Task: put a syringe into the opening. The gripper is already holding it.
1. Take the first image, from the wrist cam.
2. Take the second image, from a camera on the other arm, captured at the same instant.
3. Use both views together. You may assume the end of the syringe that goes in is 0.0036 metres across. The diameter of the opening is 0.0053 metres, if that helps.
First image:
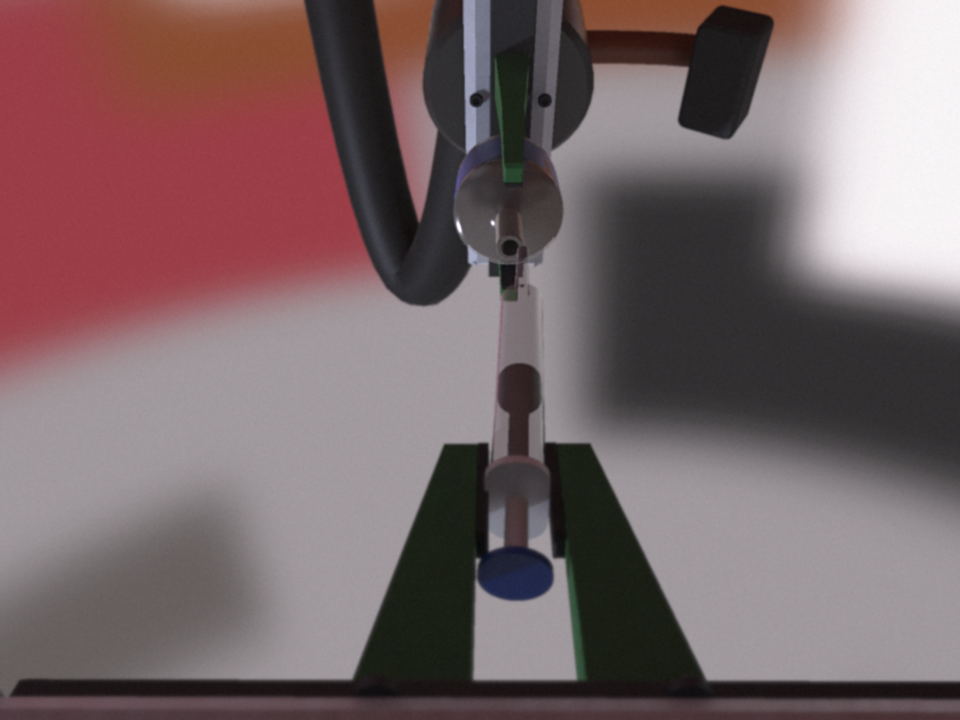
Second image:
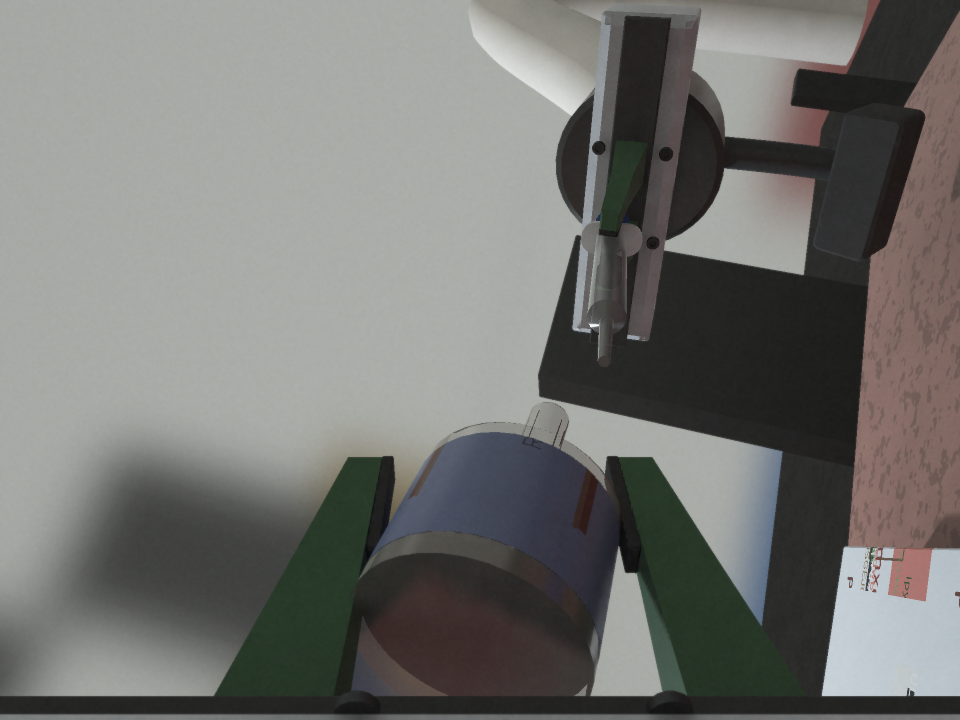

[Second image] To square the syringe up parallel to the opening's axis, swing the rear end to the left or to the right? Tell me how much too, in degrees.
right, 5.4 degrees
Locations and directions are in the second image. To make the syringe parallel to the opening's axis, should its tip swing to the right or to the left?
left
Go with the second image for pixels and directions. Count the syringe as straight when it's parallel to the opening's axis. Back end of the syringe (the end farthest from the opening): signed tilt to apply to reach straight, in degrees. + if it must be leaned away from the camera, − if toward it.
-3.6°
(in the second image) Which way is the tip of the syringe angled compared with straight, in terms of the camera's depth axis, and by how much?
Toward the camera, 3.6°
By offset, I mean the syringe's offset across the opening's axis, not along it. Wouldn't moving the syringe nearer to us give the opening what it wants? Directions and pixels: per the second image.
No
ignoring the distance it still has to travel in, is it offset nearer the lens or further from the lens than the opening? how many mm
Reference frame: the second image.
nearer the lens, 4.3 mm
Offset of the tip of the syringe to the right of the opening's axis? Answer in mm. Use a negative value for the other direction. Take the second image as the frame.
7.4
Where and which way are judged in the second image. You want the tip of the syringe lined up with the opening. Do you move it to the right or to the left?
left
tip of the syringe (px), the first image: (522,250)
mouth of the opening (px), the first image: (510,247)
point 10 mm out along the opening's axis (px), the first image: (510,261)
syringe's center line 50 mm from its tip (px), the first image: (520,368)
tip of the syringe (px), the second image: (604,361)
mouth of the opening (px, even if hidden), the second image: (549,417)
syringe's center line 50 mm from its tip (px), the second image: (609,279)
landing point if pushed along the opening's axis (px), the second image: (589,412)
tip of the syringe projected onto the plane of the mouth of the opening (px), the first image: (520,221)
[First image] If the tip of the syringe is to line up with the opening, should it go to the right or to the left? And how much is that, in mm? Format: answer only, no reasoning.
left, 3.5 mm
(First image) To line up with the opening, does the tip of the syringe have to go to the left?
yes
